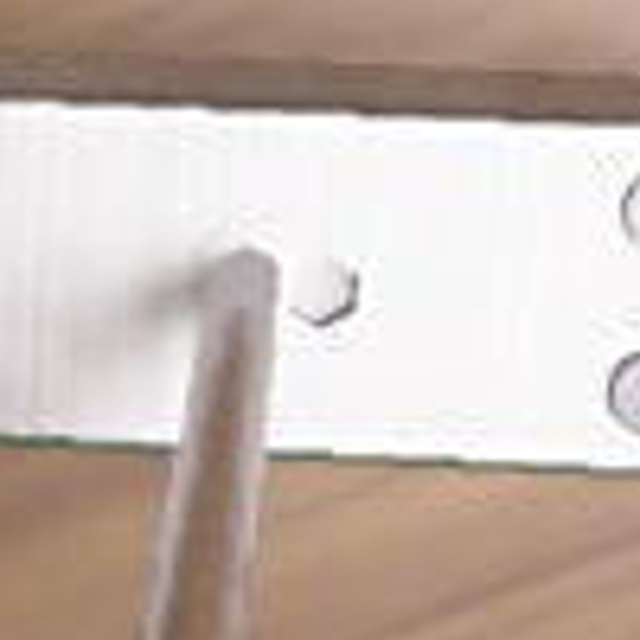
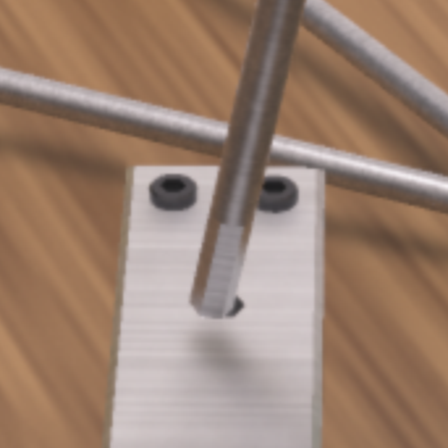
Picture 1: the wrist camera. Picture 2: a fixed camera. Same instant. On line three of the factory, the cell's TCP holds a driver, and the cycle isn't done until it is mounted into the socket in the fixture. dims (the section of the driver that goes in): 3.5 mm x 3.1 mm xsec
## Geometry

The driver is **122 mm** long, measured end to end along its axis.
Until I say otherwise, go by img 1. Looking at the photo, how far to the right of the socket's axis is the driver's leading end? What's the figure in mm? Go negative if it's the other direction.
-3.7
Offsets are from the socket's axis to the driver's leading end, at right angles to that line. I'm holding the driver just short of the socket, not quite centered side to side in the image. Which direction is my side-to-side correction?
Rightward.
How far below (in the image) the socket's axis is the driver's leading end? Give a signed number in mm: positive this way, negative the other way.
-0.9
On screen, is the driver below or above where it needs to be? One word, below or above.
above
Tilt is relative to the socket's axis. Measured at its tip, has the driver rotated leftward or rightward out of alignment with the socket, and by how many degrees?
Rightward, 6°
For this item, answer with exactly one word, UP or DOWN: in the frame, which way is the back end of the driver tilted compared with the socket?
DOWN
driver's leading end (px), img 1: (247, 277)
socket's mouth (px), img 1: (323, 292)
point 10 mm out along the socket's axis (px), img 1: (341, 320)
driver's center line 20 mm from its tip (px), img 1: (225, 424)
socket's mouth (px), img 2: (222, 305)
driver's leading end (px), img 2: (210, 306)
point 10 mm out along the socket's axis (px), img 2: (220, 202)
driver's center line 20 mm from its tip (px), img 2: (255, 111)
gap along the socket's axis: 2.5 mm
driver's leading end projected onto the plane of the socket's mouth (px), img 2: (210, 332)
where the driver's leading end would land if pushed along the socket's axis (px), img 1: (244, 271)
